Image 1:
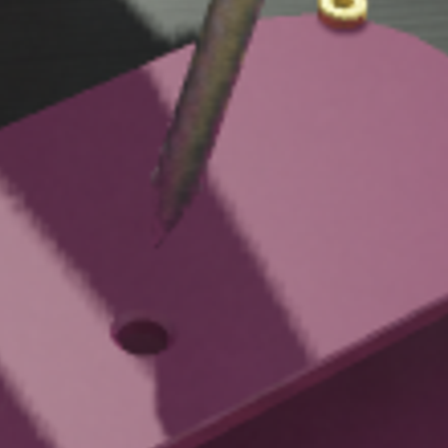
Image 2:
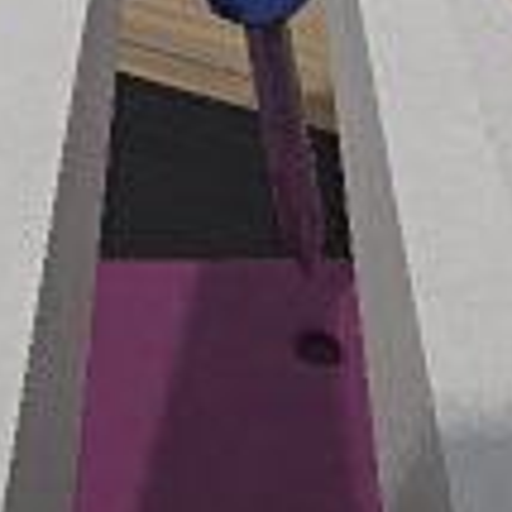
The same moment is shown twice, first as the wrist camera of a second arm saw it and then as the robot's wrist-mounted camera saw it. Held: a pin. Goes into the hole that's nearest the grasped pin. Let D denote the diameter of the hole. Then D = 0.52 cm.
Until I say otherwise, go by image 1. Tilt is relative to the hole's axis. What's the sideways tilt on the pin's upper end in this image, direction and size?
Right, 12°
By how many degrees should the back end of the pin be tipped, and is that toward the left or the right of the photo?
12°, toward the left.
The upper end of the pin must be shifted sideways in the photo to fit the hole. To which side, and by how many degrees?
Left, 12°
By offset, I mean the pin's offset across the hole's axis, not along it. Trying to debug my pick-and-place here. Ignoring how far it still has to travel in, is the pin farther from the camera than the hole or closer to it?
Farther
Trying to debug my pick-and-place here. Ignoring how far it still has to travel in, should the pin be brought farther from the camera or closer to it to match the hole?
Closer
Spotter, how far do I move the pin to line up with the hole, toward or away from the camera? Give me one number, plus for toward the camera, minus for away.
+3 mm
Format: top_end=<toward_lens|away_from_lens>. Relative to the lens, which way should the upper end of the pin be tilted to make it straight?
top_end=toward_lens
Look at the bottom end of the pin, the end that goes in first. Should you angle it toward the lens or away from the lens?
away
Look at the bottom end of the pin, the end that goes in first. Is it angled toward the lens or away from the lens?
toward
